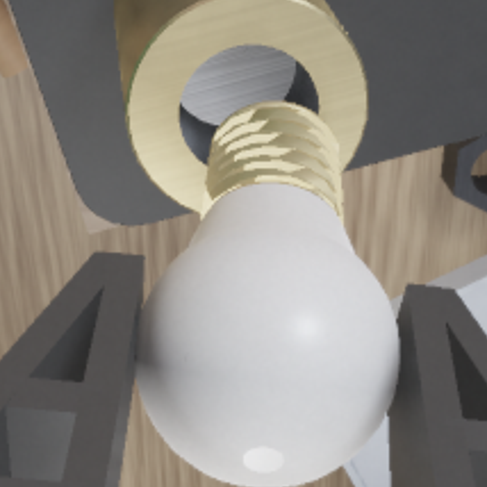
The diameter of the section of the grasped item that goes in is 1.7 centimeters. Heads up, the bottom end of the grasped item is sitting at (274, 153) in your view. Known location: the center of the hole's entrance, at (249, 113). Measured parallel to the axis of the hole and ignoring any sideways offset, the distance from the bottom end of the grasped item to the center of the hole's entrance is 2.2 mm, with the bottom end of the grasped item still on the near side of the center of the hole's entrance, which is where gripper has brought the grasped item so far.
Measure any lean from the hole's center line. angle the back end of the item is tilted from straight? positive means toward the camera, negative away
-8°
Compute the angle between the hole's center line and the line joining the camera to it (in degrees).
24
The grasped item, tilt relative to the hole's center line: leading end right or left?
Right
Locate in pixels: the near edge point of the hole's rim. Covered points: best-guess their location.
(225, 49)
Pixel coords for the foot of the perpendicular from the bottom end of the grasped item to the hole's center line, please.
(252, 120)
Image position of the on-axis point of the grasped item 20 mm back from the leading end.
(270, 258)
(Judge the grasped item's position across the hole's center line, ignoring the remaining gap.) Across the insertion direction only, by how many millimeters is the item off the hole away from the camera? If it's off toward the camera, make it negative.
+5.3 mm
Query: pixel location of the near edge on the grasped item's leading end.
(254, 104)
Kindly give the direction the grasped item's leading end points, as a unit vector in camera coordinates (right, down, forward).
[0.02, -0.70, 0.72]
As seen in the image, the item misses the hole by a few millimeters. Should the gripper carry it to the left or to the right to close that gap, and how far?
To the left, 1.2 mm
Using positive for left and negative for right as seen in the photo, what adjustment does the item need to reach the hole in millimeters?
+1.2 mm
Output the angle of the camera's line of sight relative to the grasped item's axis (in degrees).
37
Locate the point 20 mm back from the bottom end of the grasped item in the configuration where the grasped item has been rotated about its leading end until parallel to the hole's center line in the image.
(303, 227)
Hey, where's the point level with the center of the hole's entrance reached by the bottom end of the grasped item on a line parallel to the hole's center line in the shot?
(271, 145)
